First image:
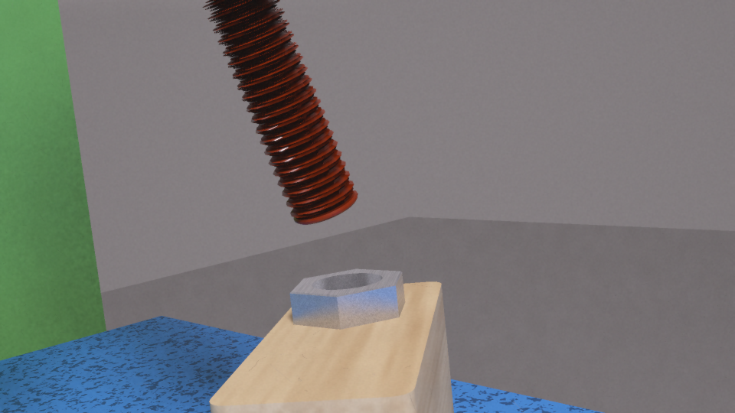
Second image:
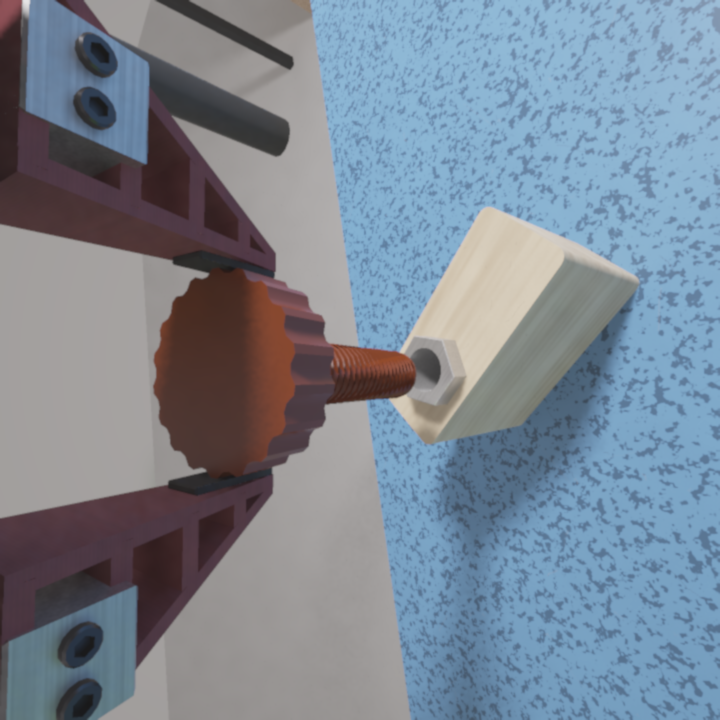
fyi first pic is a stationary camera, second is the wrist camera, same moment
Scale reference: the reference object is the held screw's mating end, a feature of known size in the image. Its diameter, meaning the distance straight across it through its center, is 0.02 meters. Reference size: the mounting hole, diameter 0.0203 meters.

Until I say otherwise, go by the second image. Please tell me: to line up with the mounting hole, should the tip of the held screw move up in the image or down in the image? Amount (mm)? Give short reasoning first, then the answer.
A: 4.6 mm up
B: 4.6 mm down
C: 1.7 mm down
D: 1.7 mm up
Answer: Tip at (395, 374), mounting hole at (423, 369)
Gap along the axis ≈ 21.2 mm
Pushed straight in, it lands at (428, 373)
Its miss has a component of 3.8 px down in the image
Scale that way ≈ 2.18 px/mm
Offset = 3.8 / 2.18 = 1.7 mm
Final answer: D

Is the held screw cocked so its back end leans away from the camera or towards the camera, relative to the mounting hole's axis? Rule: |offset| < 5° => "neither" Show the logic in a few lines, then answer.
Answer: If it were straight, the held screw would be seen about 45° from end-on
It's seen about 26° from end-on
Its back end leans 45 - 26 = 19° towards the camera, so its tip points away from the camera
Final answer: Towards

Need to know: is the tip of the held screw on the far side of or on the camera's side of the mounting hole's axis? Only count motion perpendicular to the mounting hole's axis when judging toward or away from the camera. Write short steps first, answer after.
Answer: The second image: tip at (395, 374), mounting hole at (423, 369)
The first image: tip at (326, 209), mounting hole at (347, 281)
Let g be the gap along the axis, d the offset away from the second image's camera, and s the offset downward in the second image
s ≈ 1.8 mm
In the second image it looks 11.6 mm out along the axis: 0.66 g + 0.75 d - 0.01 s = 11.6
In the first image it looks 20.8 mm out along the axis: 0.98 g + 0.11 d + 0.18 s = 20.8
Solving: g = 21.3 mm, d = -3.2 mm
Final answer: Camera's side

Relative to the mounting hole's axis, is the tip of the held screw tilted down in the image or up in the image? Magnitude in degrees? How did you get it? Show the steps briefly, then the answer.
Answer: Tip at (395, 374)
50 mm back along its center line: (325, 373)
If it were straight, that would be at (292, 378)
The difference has a component of 4.2 px up in the image
At about 3.03 px/mm, that's 4.2 / 3.03 = 1.4 mm
Its back end leans asin(1.4 / 50) = 2° that way, so its tip points down in the image
Final answer: Down, 2°
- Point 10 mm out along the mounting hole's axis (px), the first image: (343, 246)
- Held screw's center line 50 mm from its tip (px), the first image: (257, 42)
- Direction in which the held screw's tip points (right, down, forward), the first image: [0.35, 0.88, 0.32]
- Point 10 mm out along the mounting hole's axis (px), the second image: (408, 370)
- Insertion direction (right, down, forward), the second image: [0.77, 0.00, 0.64]
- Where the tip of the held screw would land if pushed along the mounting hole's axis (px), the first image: (334, 282)
